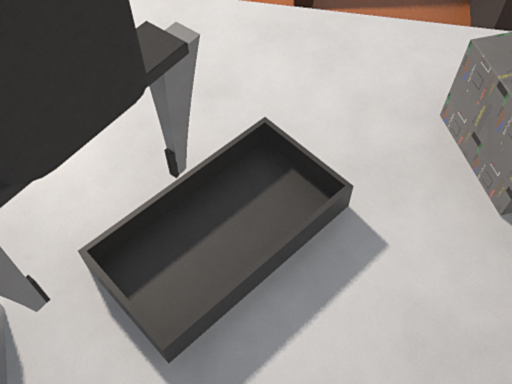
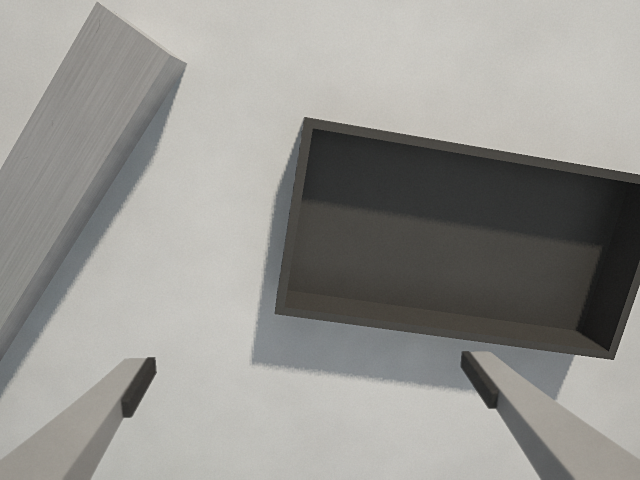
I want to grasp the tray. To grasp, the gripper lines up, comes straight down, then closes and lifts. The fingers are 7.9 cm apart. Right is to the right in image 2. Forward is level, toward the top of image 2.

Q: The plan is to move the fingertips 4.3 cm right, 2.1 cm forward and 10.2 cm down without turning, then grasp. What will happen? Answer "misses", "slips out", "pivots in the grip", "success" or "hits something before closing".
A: hits something before closing
